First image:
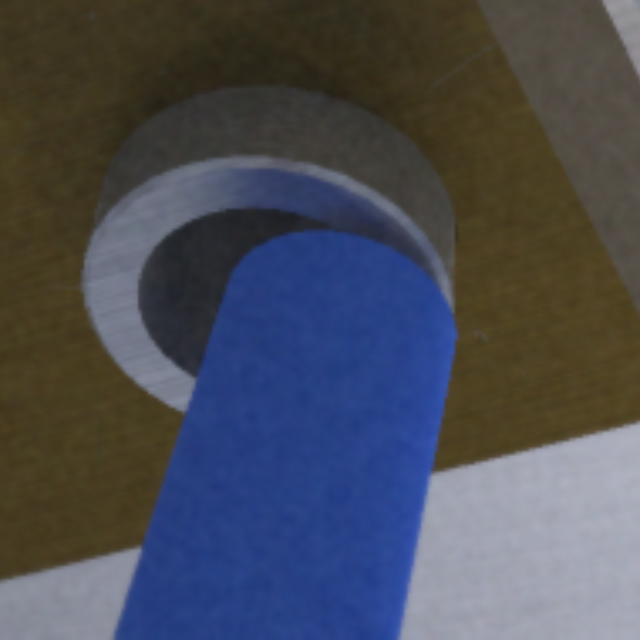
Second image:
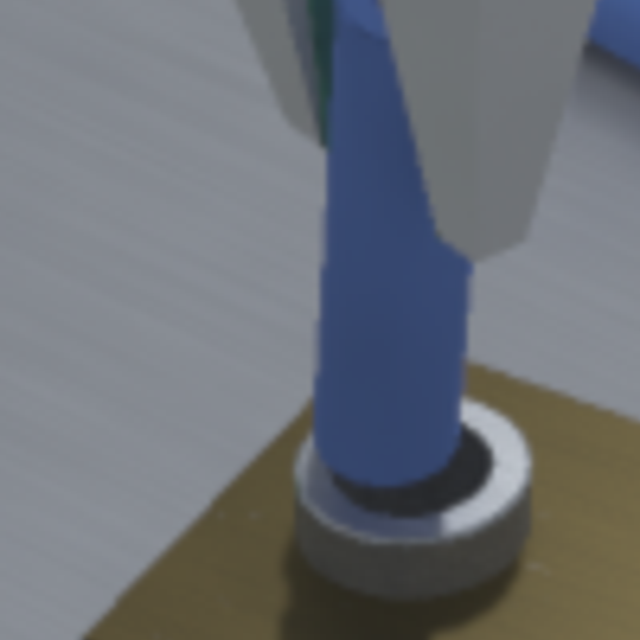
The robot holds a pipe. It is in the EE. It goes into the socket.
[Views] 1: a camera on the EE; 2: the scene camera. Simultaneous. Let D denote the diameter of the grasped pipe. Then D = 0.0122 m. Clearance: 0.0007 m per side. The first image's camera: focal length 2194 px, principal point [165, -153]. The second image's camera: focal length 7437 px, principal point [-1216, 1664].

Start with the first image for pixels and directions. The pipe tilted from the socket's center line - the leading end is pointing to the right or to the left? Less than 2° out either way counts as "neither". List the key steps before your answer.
Leading end at [339, 321]
20 mm back along its center line: [259, 629]
If it were straight, that would be at [309, 637]
The difference has a component of 49.8 px to the left
At about 22.53 px/mm, that's 49.8 / 22.53 = 2.2 mm
Its back end leans asin(2.2 / 20) = 6° that way, so its leading end points to the right
Final answer: Right
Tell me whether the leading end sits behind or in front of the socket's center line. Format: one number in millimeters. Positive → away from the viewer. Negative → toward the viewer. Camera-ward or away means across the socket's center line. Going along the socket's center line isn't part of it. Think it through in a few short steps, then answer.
The first image: leading end at [339, 321], socket at [264, 306]
The second image: leading end at [385, 433], socket at [412, 465]
Let g be the gap along the axis, d the offset away from the first image's camera, and s the offset to the right in the first image
s ≈ 3.9 mm
In the first image it looks 0.2 mm out along the axis: 0.69 g + 0.72 d - 0.02 s = 0.2
In the second image it looks -2.2 mm across the axis (right is positive): 0.89 d - 0.46 s = -2.2
Solving: g = 0.9 mm, d = -0.5 mm
Final answer: -0.5
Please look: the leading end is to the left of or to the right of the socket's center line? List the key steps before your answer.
Leading end at [339, 321], socket at [264, 306]
Gap along the axis ≈ 0.8 mm
Pushed straight in, it lands at [340, 310]
Its miss has a component of 75.1 px to the right
Scale that way ≈ 19.07 px/mm
Offset = 75.1 / 19.07 = 3.9 mm
Final answer: Right
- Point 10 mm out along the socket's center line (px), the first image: [245, 449]
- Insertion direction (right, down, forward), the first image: [0.13, -0.52, 0.84]
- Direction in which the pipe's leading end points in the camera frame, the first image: [0.24, -0.51, 0.83]
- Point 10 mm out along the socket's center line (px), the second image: [411, 372]
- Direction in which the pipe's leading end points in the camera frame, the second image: [0.12, 0.58, 0.80]
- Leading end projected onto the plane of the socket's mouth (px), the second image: [385, 441]
